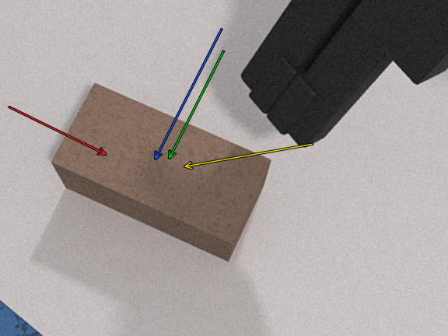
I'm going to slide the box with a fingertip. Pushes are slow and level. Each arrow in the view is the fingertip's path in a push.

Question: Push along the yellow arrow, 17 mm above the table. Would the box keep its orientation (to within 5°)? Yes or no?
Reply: No
